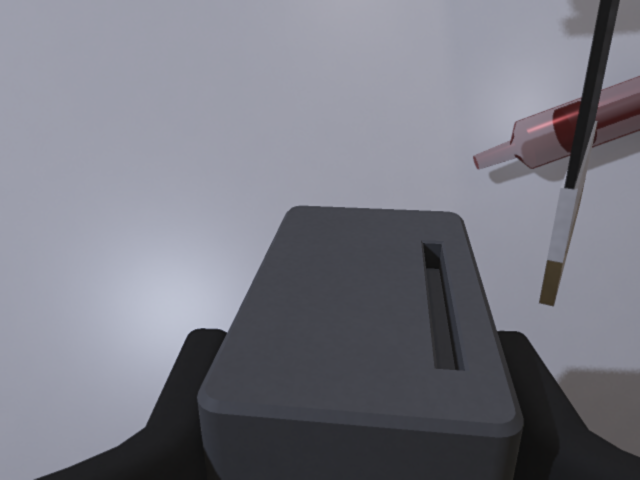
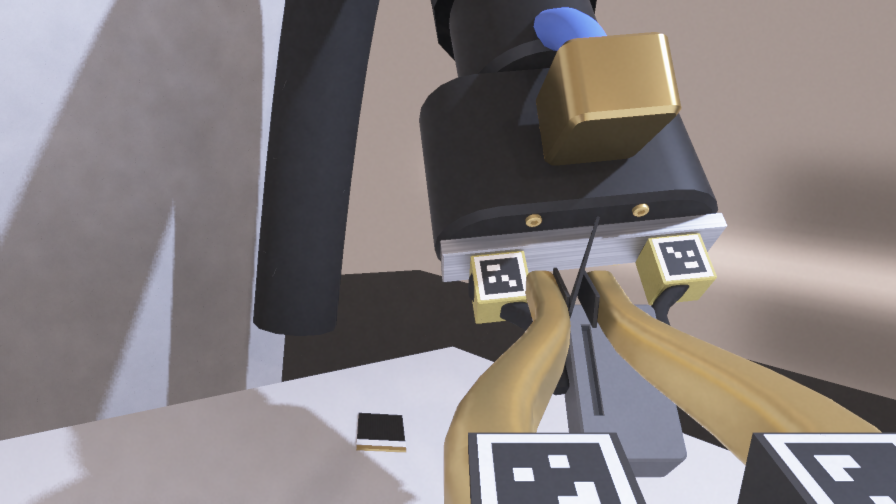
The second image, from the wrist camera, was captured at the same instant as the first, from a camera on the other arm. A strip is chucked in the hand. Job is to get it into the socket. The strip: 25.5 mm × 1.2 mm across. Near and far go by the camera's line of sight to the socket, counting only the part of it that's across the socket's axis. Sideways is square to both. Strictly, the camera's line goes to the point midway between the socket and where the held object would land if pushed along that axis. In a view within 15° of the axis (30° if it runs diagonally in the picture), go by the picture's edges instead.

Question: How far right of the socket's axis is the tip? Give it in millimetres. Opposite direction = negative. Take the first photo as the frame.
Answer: +11

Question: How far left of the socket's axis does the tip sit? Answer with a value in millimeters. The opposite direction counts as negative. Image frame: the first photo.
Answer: -11

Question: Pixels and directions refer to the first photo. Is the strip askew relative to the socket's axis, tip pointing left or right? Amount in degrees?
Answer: 0.1° left

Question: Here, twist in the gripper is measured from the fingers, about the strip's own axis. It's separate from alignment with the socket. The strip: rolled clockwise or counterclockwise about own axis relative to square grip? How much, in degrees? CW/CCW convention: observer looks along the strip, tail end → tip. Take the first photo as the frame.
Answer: 20.6° clockwise

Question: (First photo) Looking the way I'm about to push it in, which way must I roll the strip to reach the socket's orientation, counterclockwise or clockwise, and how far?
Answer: Counterclockwise, 20.6°.

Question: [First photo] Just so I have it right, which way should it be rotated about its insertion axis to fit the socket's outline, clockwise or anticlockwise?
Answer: Anticlockwise
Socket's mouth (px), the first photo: [440, 291]
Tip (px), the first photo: [563, 245]
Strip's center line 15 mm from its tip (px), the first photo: [593, 92]
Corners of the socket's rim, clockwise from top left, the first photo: [423, 241], [441, 241], [465, 368], [437, 366]
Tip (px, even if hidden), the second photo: [553, 353]
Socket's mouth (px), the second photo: [591, 367]
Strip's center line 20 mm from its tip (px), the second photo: [565, 318]
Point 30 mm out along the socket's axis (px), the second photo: [617, 316]
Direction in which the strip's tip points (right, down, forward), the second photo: [0.00, 0.57, 0.82]
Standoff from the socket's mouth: 7 mm
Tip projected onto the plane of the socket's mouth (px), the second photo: [550, 364]
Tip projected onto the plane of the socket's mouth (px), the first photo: [551, 303]

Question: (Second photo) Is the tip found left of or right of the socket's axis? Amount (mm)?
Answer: 11 mm left

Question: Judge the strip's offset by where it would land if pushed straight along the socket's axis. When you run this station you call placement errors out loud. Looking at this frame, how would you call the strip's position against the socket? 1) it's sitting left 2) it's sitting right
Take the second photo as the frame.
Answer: 1

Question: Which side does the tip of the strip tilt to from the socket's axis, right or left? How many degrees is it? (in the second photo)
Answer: 0.1° right
